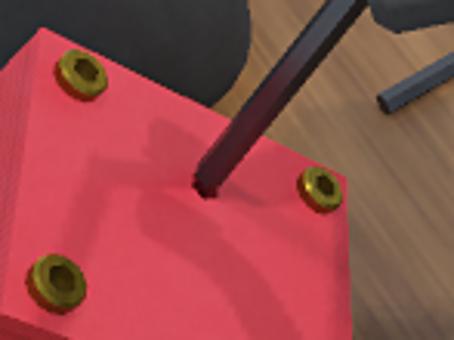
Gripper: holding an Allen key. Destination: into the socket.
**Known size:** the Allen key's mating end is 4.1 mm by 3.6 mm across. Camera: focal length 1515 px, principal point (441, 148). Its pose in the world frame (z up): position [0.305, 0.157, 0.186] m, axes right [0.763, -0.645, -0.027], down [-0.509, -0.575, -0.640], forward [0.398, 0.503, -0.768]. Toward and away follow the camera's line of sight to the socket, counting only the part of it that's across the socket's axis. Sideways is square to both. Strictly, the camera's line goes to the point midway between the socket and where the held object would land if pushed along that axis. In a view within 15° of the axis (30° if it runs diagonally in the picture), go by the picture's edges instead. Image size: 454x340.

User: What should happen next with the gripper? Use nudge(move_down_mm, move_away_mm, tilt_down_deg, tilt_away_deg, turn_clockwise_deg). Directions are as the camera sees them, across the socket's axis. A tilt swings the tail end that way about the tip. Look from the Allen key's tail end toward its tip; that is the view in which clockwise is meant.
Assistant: nudge(0.7, -1.1, 8, 3, -10)
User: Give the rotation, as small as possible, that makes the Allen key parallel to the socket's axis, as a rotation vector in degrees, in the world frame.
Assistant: [6, 6, -1]
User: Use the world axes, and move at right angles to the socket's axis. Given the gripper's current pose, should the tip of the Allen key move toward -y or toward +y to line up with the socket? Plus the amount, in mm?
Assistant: -y, 1 mm
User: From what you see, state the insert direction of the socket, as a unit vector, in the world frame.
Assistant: [-0.55, 0.41, -0.72]
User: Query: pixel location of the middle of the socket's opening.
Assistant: (205, 186)
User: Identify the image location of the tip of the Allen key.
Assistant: (207, 176)
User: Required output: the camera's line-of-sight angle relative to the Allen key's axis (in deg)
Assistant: 47 degrees
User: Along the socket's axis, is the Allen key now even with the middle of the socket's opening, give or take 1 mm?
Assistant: Yes
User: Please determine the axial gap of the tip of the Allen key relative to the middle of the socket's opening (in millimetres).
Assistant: 0 mm
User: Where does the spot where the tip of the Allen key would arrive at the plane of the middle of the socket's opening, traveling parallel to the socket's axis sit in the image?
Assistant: (205, 178)
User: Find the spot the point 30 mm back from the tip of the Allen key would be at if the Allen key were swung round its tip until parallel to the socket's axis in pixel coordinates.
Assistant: (359, 45)
